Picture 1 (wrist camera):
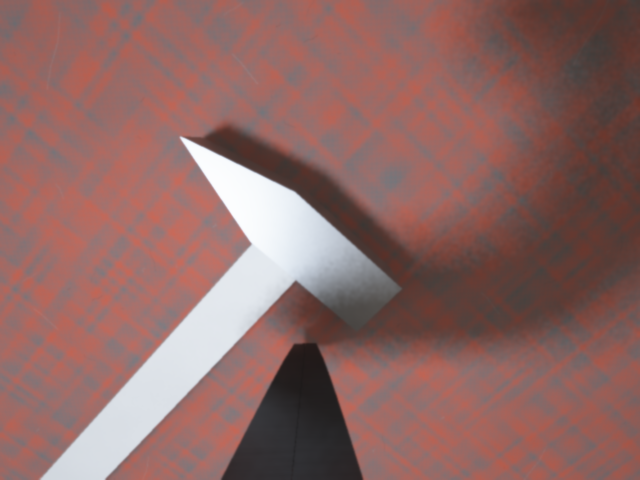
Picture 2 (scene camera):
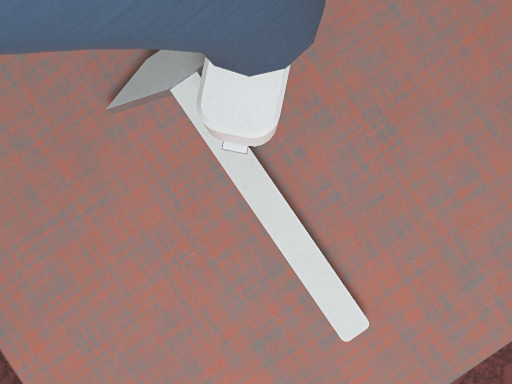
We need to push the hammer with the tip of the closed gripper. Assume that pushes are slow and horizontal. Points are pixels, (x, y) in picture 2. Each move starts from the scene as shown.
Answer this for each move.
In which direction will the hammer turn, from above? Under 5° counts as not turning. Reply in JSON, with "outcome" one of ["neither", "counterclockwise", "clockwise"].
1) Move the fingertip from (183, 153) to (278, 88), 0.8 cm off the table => {"outcome": "counterclockwise"}
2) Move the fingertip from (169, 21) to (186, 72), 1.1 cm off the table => {"outcome": "neither"}
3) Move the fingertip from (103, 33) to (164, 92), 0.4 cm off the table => {"outcome": "counterclockwise"}
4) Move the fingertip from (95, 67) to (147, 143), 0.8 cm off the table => {"outcome": "counterclockwise"}
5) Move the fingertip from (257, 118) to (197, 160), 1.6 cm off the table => {"outcome": "clockwise"}
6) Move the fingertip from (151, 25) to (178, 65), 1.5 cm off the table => {"outcome": "neither"}
